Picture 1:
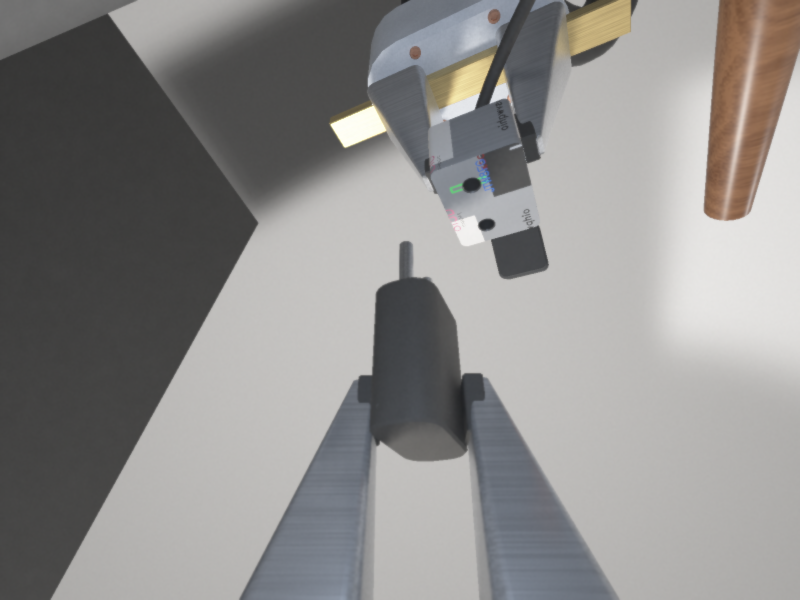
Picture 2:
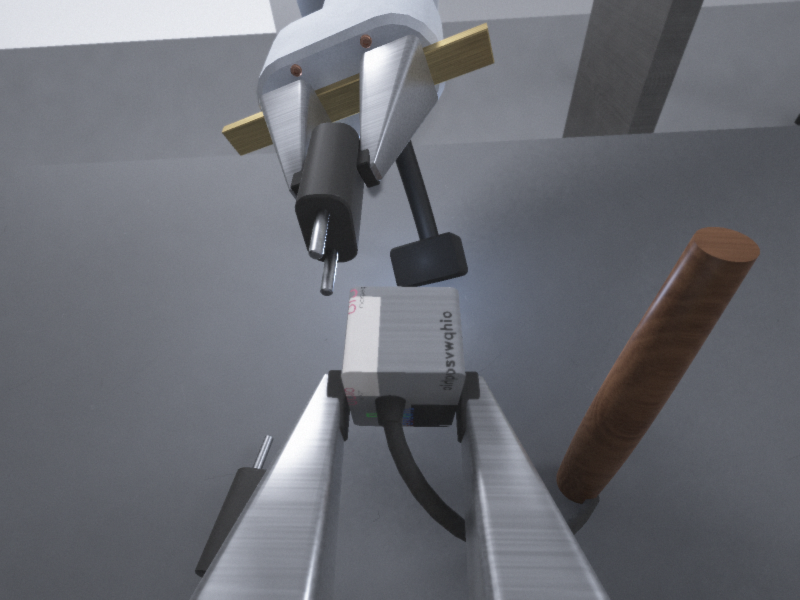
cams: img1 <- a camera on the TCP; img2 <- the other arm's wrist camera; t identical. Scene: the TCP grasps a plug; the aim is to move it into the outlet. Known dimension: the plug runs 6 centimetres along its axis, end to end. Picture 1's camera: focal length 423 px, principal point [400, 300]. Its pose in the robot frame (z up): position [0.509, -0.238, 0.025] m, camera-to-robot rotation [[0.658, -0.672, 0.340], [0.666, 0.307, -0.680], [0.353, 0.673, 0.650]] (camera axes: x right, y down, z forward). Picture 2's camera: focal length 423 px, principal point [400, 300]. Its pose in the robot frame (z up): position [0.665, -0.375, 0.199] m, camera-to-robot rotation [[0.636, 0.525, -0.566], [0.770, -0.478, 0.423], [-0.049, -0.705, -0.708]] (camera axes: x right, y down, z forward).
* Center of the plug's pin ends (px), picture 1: [416, 263]
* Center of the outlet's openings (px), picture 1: [479, 206]
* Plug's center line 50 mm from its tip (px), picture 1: [420, 407]
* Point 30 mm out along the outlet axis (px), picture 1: [490, 275]
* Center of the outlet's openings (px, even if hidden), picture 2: [392, 322]
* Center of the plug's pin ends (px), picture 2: [321, 275]
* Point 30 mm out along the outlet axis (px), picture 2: [394, 246]
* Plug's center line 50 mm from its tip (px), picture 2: [336, 174]
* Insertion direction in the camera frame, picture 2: [-0.01, 0.82, -0.58]
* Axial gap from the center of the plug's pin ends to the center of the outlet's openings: 0.017 m
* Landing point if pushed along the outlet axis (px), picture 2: [314, 321]
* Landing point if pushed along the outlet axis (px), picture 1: [415, 225]

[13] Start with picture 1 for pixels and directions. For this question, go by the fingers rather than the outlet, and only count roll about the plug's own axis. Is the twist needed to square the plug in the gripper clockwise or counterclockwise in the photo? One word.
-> clockwise

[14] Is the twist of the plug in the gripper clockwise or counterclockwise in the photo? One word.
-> counterclockwise

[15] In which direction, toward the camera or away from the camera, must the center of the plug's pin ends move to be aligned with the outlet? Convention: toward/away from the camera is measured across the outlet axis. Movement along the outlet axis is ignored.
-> Toward

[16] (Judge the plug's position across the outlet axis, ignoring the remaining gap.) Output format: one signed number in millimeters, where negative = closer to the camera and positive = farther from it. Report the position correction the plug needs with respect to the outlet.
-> -6

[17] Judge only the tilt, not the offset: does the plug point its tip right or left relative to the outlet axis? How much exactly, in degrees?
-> 0°

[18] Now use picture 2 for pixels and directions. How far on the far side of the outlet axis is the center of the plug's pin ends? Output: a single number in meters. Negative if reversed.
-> +0.003

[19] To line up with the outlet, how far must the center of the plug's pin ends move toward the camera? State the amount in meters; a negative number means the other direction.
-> +0.003
